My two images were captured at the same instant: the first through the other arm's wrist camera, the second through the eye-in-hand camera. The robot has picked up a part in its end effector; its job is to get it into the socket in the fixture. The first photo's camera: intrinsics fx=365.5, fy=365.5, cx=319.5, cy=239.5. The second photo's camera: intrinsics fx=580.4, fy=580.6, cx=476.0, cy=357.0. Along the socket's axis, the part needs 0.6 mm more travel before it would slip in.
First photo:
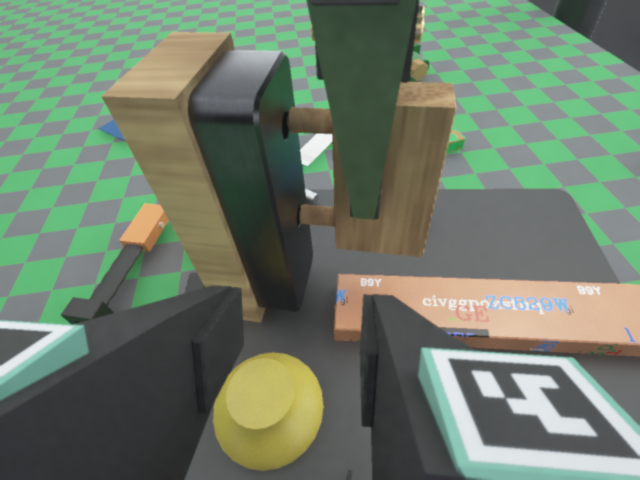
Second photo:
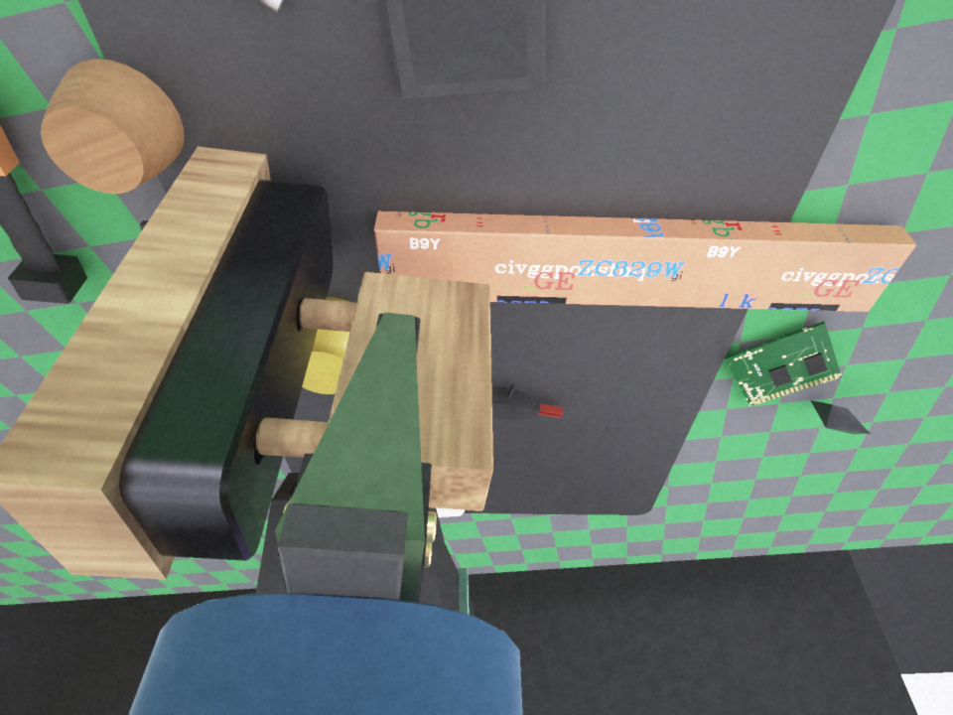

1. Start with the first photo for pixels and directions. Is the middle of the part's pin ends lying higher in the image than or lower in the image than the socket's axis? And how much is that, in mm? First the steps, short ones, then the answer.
Leading end at (296, 172), socket at (293, 176)
Gap along the axis ≈ 0.6 mm
Pushed straight in, it lands at (294, 172)
Its miss has a component of 4.3 px toward the top of the picture
Scale that way ≈ 2.72 px/mm
Offset = 4.3 / 2.72 = 1.6 mm
So: higher, 1.6 mm

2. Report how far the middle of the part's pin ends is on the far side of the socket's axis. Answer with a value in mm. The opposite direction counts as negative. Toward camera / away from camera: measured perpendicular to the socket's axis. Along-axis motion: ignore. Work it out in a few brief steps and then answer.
The first photo: leading end at (296, 172), socket at (293, 176)
The second photo: leading end at (283, 367), socket at (282, 373)
Let g be the gap along the axis, d the offset away from the first photo's camera, and s the offset downward in the first photo
s ≈ -1.6 mm
In the first photo it looks 1.0 mm out along the axis: 0.97 g + 0.25 d = 1.0
In the second photo it looks -1.5 mm across the axis (down is positive): -0.98 d - 0.19 s = -1.5
Solving: g = 0.6 mm, d = 1.8 mm
So: 1.8

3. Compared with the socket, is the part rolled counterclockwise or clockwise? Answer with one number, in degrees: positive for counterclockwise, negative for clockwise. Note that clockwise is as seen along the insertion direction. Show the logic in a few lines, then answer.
Across its leading end, its midline runs from (288, 108) to (302, 220)
Matched to the socket, that would run from (287, 111) to (302, 218)
So it's rolled about 4° clockwise
So: -4

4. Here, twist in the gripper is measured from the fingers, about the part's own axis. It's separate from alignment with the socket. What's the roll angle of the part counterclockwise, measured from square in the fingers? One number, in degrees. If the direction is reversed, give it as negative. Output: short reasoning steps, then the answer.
Across its leading end, its midline runs from (288, 108) to (302, 220)
Square in the fingers, that would run from (288, 108) to (302, 220)
So it's rolled about 0°
So: 0

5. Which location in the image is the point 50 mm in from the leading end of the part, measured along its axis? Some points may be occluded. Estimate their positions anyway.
(434, 181)

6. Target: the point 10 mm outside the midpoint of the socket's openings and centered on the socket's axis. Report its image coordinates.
(319, 178)

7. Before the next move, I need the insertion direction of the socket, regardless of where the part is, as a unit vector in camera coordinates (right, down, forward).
[-0.98, -0.10, 0.16]

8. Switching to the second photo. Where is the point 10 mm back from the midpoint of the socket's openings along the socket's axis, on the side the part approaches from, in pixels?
(323, 377)

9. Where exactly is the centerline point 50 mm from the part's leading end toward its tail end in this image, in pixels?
(484, 384)

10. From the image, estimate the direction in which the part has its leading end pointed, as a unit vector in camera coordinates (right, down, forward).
[-0.99, -0.09, -0.08]

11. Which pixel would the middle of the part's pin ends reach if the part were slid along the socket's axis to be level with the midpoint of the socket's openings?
(281, 367)
